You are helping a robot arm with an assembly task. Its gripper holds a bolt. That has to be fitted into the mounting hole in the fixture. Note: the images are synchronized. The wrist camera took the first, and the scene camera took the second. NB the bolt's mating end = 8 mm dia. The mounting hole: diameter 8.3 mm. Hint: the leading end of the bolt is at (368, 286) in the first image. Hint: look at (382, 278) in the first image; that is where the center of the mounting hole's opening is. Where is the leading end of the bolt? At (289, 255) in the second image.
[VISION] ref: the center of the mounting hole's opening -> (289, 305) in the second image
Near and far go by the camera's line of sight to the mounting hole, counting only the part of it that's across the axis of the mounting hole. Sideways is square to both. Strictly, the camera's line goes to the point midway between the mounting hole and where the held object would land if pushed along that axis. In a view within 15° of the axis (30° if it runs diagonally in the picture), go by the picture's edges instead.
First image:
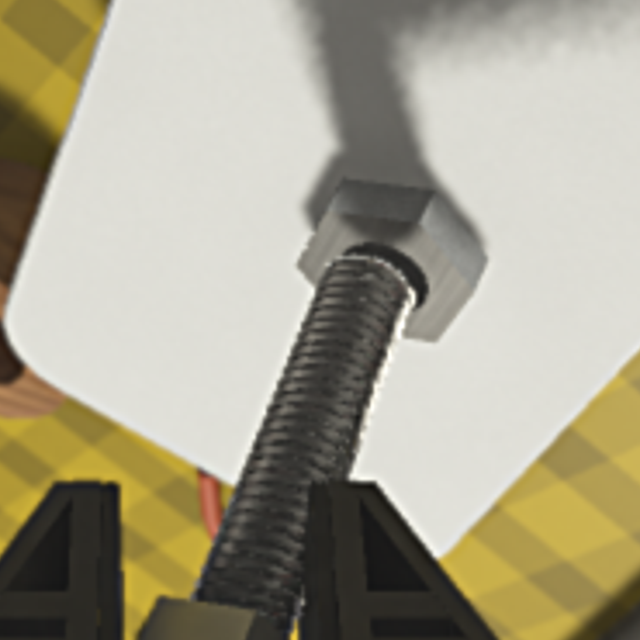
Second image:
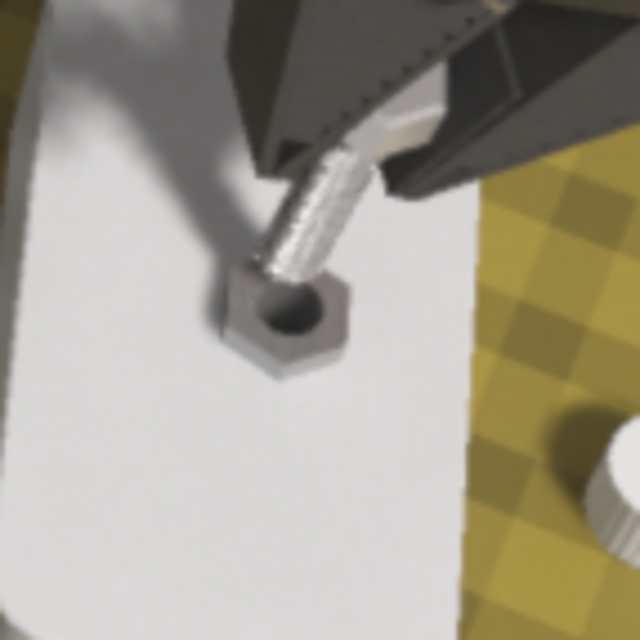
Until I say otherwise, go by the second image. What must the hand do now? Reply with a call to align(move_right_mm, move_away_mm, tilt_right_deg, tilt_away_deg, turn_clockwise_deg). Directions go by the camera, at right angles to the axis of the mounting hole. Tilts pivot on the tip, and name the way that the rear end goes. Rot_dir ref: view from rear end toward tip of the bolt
align(2.1, -3.5, -4, -1, 0)
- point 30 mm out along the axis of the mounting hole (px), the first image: (251, 546)
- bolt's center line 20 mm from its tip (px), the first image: (295, 475)
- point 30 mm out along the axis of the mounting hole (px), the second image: (338, 179)
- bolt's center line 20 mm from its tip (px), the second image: (334, 174)
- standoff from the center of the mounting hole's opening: 5.0 mm
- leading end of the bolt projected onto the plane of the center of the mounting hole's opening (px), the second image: (281, 276)
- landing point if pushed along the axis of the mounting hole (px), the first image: (388, 246)
